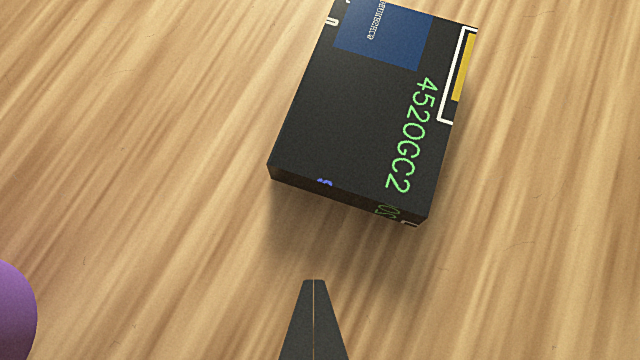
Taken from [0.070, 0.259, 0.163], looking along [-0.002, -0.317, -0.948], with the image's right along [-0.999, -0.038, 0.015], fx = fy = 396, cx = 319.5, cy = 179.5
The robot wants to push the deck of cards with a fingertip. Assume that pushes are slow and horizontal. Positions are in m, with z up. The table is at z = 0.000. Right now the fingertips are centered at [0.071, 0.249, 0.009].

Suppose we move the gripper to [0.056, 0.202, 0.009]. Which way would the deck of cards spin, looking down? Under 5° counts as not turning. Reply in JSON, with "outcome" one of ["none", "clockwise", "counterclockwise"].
{"outcome": "none"}
